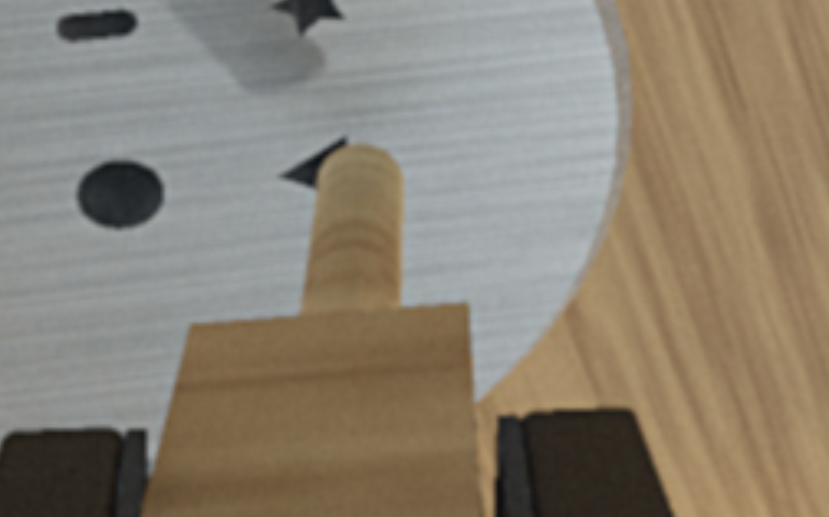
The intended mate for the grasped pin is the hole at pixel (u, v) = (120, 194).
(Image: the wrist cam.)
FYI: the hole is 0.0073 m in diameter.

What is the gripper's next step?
Tilt the grasped pin's tail end 5° right and 19° farther from the camera, pivoting on its tip. Shift the grasped pin 0.020 m left and 0.004 m farther from the camera. Then slide it straight in.
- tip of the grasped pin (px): [361, 185]
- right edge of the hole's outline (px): [165, 192]
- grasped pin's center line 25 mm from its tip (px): [350, 313]
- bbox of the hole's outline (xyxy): [75, 159, 165, 229]
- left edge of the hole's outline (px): [75, 197]
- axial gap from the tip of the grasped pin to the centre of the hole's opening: 0.006 m
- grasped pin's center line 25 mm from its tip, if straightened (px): [385, 417]
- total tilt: 20°
